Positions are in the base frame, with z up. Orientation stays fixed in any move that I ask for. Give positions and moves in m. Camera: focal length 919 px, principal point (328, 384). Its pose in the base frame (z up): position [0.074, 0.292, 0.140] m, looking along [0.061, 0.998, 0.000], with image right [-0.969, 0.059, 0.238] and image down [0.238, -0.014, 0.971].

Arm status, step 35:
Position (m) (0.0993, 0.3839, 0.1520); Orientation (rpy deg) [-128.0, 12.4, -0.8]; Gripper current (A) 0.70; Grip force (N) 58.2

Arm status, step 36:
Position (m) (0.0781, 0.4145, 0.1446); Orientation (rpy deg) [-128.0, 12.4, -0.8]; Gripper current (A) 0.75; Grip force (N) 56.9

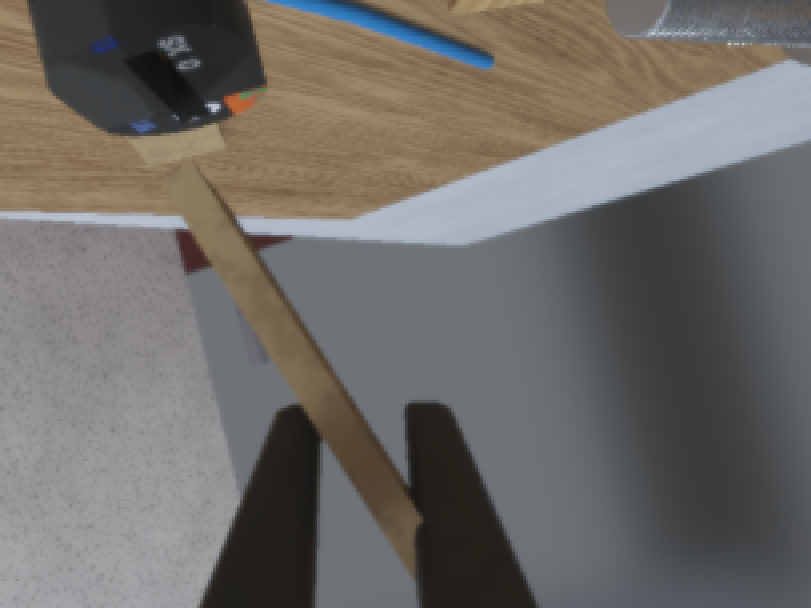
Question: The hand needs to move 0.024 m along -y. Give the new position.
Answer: (0.0781, 0.3905, 0.1446)
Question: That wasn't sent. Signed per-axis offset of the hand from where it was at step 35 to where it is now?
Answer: (-0.0212, 0.0306, -0.0074)
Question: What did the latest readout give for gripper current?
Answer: 0.75 A
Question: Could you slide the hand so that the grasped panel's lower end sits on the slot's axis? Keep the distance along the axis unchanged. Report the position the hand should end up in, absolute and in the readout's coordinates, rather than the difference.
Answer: (0.0781, 0.4155, 0.1446)
